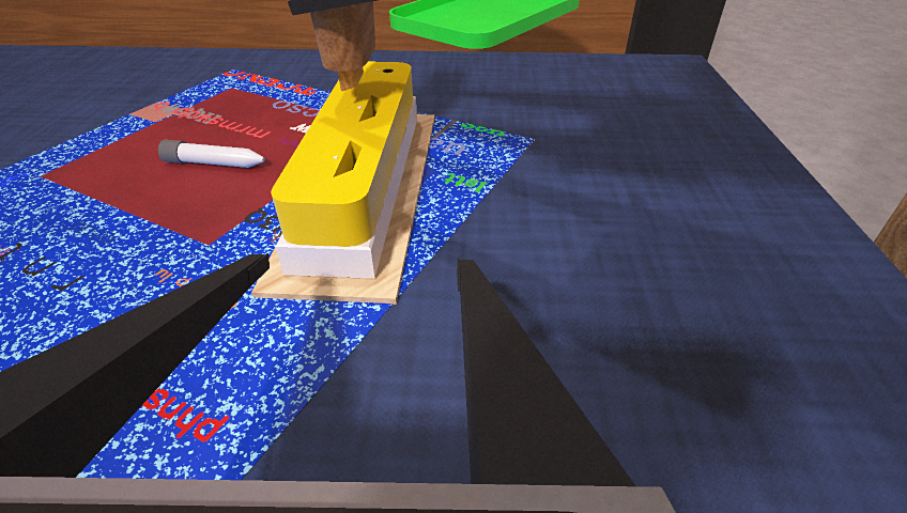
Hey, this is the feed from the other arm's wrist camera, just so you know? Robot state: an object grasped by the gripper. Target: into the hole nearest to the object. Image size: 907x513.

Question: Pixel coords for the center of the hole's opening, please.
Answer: [371, 107]

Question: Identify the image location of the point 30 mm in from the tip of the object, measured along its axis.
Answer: [345, 19]

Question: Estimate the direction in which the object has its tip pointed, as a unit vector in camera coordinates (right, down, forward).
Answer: [0.02, 0.76, 0.64]

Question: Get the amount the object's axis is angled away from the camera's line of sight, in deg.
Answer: 69.5 degrees

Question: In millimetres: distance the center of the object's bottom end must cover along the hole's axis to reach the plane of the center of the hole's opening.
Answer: 10 mm

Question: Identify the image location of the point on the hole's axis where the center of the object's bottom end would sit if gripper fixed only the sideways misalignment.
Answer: [369, 88]

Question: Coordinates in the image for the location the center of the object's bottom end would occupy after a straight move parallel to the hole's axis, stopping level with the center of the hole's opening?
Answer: [356, 98]

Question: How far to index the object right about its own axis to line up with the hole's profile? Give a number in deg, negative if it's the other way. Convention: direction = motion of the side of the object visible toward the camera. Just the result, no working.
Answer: -0.5

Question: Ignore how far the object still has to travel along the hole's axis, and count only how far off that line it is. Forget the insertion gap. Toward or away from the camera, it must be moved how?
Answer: Toward the camera

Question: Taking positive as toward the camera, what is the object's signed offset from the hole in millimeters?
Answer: -14 mm

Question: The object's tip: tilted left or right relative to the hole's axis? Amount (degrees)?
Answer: Right, 0.8 degrees

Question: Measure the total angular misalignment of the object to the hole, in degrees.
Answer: 0.8 degrees
